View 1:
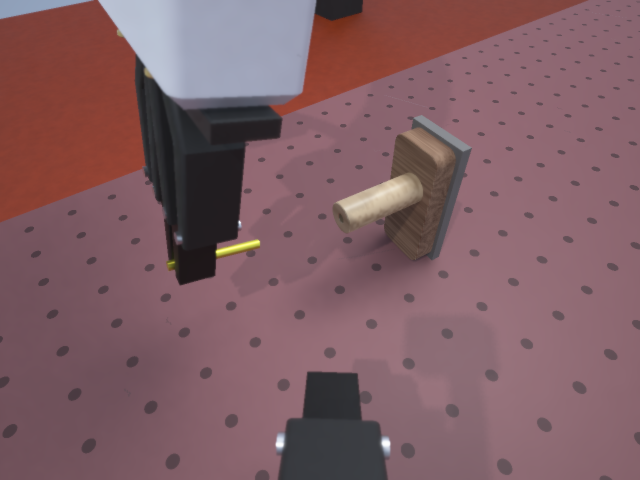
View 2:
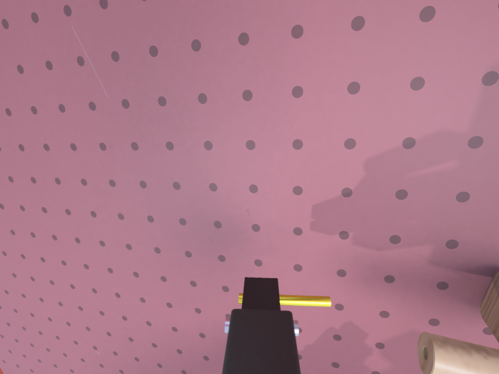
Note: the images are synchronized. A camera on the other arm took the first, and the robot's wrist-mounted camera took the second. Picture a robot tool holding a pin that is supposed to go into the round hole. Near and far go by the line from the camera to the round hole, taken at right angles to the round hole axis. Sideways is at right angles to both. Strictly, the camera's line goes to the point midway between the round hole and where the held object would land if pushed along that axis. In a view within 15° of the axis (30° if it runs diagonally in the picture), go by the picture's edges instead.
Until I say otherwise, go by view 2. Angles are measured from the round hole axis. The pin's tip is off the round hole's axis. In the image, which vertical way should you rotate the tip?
Down
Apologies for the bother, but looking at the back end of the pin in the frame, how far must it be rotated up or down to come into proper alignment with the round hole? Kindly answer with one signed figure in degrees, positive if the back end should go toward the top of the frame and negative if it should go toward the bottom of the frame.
+11°
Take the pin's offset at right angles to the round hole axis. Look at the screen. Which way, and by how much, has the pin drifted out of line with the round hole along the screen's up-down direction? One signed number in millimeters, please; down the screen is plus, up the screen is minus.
-11 mm
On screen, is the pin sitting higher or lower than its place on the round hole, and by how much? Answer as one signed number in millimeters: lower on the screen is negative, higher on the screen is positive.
+11 mm
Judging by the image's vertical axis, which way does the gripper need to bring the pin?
Down
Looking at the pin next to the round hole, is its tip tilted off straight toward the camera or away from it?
Its tip is tilted off away from the camera.
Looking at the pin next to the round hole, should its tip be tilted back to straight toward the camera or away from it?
Its tip should be tilted back toward the camera.
